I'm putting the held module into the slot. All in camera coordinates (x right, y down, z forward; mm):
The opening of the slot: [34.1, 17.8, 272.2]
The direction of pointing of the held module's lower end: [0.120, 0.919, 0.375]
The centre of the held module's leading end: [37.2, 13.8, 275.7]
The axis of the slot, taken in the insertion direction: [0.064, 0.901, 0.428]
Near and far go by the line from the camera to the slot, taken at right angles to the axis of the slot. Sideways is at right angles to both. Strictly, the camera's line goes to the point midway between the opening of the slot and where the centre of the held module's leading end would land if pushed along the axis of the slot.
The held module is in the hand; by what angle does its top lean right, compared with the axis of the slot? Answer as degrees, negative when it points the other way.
-4

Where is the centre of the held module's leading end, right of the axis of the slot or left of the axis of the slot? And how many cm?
Right, 0.3 cm

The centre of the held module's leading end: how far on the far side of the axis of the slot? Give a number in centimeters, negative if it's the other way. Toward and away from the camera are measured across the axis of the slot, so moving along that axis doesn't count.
+0.5

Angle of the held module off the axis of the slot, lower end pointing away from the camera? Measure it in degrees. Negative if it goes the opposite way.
-3
